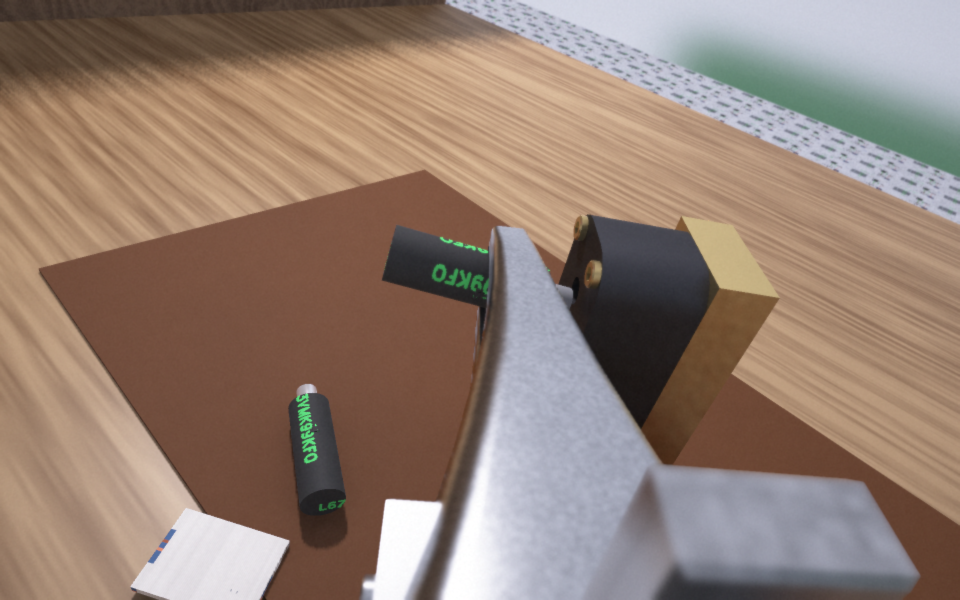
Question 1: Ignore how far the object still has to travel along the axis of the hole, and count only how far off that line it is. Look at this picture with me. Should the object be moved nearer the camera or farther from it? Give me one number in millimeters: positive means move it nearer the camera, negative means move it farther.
-5.8 mm
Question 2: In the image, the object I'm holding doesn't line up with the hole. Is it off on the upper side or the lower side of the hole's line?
lower
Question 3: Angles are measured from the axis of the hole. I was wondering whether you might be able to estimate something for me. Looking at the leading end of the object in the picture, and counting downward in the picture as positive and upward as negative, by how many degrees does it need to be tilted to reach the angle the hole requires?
-6°
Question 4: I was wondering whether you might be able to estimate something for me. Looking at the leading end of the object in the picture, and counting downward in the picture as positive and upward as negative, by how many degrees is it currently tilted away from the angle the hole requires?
+6°
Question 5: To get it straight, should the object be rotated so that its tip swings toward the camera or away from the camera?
Toward the camera
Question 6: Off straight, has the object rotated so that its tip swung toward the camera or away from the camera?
Away from the camera
